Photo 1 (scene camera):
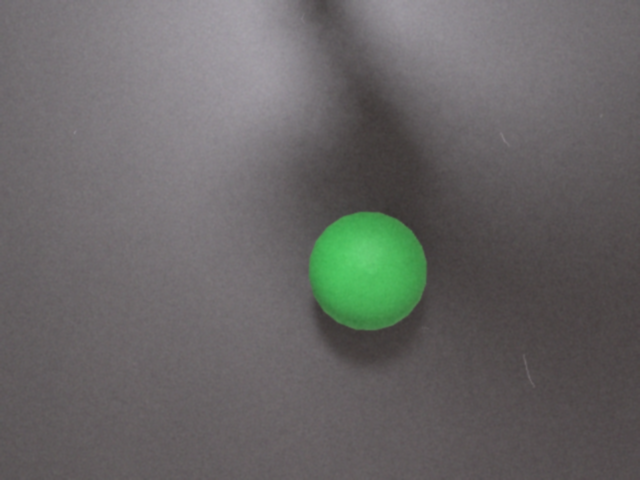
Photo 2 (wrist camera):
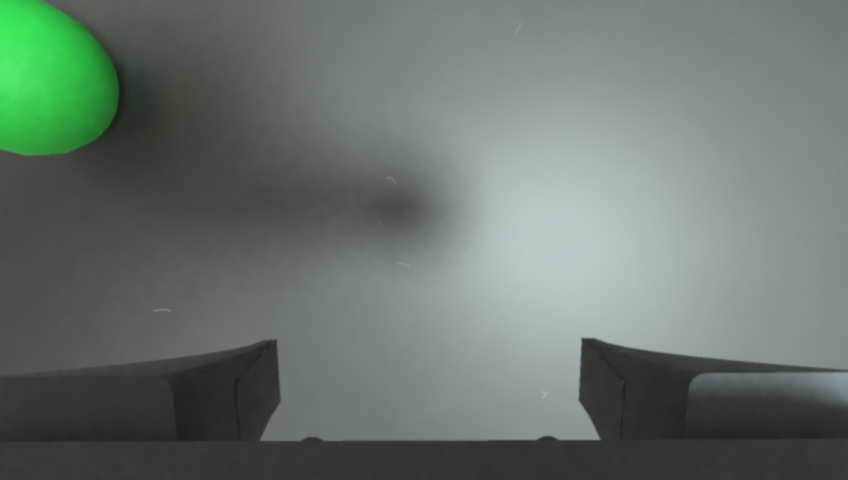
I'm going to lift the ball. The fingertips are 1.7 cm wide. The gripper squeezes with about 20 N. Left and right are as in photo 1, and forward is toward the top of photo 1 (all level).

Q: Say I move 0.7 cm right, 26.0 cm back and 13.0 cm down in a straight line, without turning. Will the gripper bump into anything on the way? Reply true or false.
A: true
